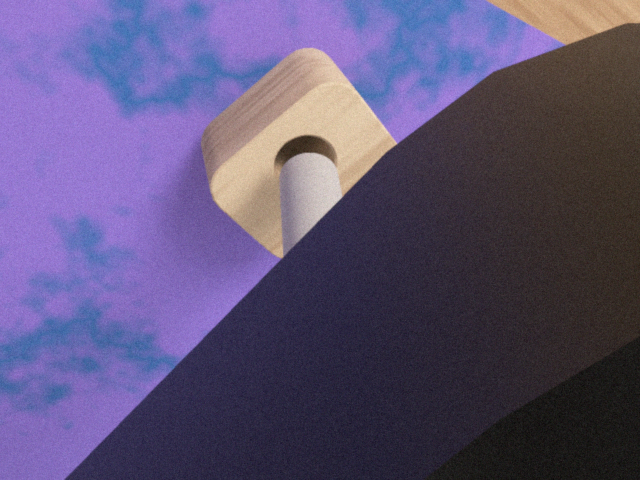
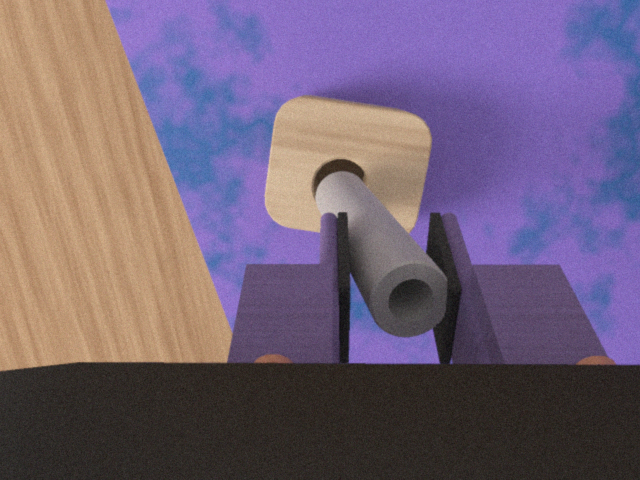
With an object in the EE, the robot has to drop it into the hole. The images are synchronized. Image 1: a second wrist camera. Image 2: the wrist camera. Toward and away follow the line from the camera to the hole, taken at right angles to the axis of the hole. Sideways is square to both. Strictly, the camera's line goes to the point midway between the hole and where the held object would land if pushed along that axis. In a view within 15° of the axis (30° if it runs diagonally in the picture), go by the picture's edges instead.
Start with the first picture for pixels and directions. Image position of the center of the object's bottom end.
(308, 178)
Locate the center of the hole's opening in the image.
(304, 165)
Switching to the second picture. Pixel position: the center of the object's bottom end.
(341, 196)
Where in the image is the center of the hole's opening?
(340, 186)
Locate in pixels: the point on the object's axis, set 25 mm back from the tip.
(360, 225)
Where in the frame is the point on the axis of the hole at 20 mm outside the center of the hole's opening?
(342, 199)
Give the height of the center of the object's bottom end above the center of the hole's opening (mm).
8.1 mm
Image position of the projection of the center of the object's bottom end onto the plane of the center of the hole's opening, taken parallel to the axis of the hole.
(340, 191)
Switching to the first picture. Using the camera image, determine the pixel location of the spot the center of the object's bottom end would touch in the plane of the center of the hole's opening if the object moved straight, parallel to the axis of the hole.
(301, 162)
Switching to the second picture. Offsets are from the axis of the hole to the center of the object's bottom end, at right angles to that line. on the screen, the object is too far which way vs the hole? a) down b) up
a
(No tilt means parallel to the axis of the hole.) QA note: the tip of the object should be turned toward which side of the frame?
Right
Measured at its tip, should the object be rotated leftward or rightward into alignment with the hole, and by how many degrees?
Rightward, 9°
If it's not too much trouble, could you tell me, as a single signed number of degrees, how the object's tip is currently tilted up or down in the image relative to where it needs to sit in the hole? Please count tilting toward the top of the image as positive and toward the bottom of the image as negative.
+4°
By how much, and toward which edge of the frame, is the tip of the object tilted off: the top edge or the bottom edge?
4° toward the top edge
